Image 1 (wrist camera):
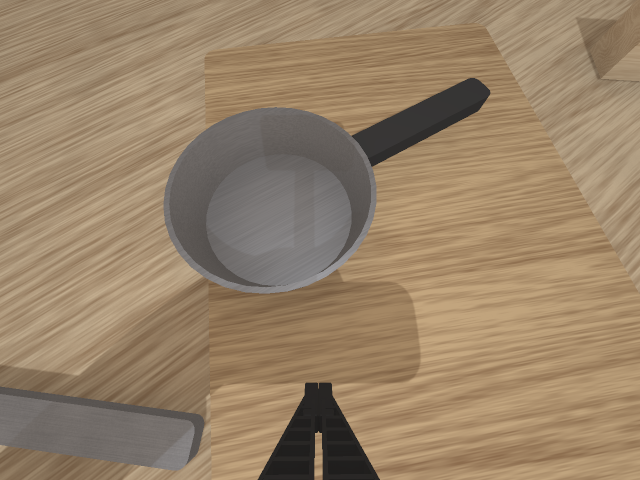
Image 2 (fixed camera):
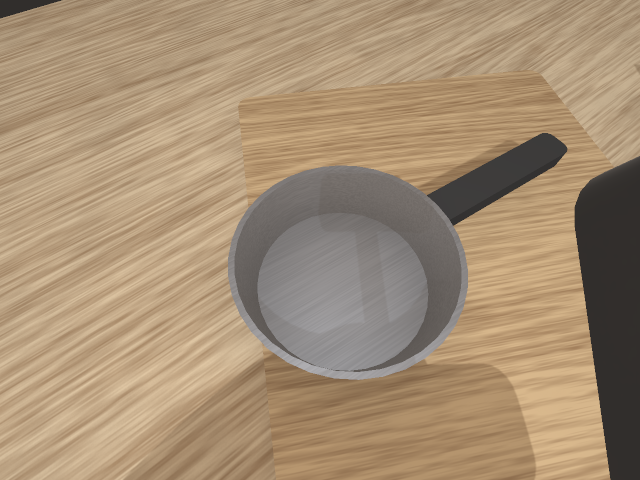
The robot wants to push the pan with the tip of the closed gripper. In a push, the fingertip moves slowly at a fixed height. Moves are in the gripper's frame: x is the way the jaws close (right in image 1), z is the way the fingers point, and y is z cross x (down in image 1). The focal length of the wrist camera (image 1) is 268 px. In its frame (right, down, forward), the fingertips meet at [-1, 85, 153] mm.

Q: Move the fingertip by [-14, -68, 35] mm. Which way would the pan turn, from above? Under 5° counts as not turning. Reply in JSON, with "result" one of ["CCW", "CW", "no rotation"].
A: {"result": "no rotation"}

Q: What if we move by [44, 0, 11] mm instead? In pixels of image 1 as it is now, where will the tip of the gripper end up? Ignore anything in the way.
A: [390, 377]

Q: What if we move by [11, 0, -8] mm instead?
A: [338, 399]
